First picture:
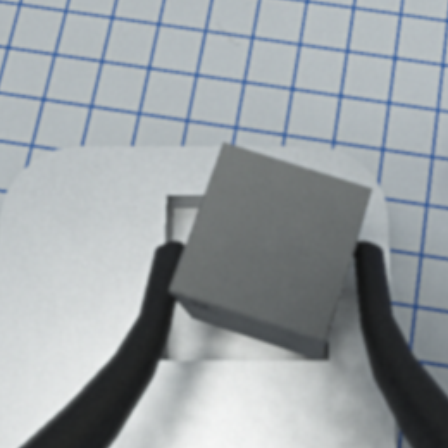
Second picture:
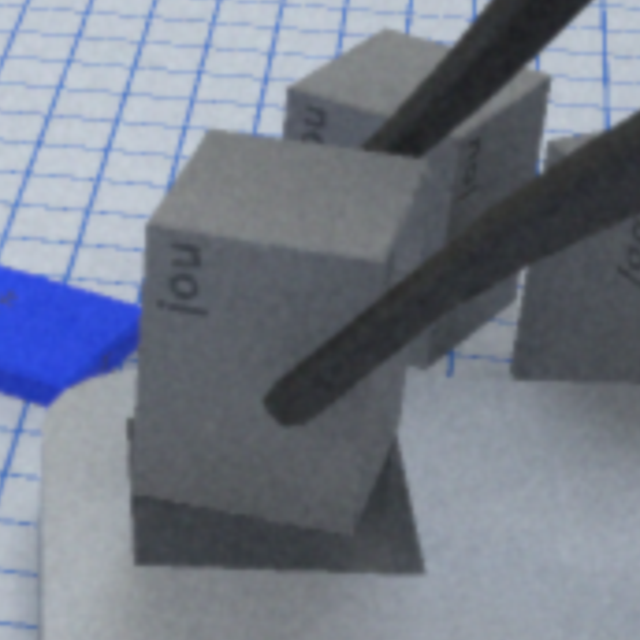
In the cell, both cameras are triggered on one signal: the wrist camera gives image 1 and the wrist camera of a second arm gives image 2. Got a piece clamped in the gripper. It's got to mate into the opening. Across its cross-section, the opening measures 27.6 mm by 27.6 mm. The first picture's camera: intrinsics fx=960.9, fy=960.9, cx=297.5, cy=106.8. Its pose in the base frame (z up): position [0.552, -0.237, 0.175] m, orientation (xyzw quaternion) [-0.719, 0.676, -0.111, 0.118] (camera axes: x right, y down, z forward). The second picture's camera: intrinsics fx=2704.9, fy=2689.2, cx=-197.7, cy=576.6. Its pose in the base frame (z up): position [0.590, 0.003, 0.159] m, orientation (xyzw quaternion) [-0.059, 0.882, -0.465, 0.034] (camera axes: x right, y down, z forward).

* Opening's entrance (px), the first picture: [245, 275]
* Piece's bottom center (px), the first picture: [276, 275]
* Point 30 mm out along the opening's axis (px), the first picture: [233, 241]
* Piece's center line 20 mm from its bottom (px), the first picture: [274, 252]
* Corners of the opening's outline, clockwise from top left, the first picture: [166, 194], [327, 194], [328, 360], [158, 360]
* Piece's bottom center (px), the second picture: [266, 461]
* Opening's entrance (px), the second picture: [269, 493]
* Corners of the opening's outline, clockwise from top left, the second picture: [126, 417], [395, 426], [426, 576], [133, 565]
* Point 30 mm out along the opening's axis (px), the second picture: [299, 222]
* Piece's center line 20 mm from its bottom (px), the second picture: [283, 285]
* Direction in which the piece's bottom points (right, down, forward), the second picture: [0.02, 0.83, 0.56]
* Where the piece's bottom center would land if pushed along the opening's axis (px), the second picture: [266, 465]
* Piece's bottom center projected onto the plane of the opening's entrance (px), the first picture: [277, 275]
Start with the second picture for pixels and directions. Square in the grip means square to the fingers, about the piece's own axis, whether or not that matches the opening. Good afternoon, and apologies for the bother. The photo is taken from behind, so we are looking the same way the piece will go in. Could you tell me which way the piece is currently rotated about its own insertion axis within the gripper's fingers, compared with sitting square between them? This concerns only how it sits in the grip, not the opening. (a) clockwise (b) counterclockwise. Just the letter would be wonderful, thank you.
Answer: a
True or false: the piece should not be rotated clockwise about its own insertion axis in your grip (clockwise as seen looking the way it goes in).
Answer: True
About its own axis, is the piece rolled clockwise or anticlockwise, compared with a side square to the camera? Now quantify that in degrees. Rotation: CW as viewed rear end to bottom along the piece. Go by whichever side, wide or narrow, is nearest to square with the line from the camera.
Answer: 11° clockwise
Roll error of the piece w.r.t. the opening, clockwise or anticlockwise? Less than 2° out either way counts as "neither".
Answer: Clockwise
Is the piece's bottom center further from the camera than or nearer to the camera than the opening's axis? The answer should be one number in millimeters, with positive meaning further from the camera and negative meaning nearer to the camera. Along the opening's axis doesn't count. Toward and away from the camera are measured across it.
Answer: 5.3
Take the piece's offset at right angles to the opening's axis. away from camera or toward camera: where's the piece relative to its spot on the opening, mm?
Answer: away from camera, 5.3 mm
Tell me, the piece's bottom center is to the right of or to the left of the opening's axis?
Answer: Left
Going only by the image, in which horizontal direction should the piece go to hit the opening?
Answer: Rightward
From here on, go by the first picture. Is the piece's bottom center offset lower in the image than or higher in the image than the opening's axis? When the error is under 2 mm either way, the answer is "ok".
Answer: ok
